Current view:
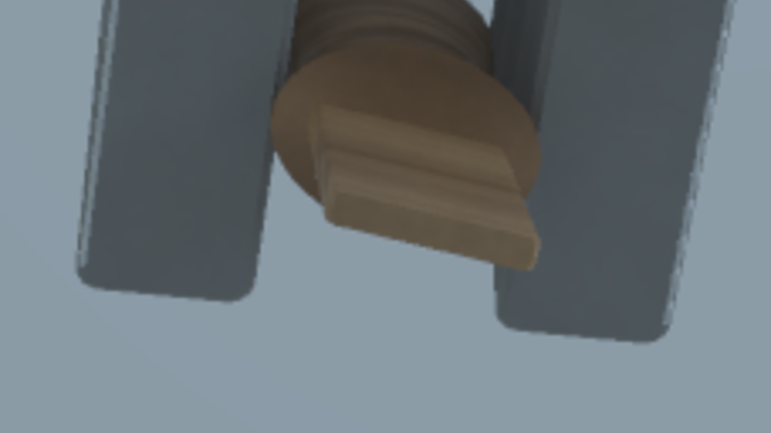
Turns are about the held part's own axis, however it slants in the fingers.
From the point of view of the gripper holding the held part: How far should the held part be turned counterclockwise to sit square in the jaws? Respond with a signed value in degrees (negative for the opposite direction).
-8
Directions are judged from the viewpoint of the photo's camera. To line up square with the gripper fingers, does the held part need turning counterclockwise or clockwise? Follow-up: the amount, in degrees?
8° counterclockwise
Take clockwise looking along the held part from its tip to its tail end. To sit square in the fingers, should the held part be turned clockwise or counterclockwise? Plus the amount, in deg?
8° counterclockwise
